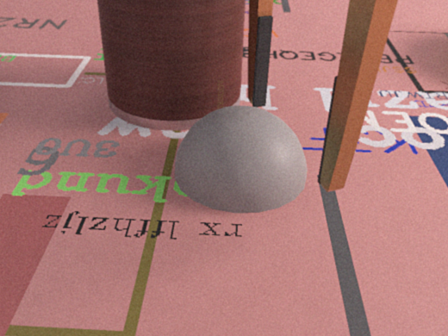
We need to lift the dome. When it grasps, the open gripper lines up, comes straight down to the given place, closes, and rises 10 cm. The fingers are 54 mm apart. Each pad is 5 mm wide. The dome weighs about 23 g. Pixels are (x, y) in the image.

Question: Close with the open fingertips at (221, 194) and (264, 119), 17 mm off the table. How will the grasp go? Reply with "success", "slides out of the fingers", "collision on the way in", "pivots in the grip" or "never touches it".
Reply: collision on the way in
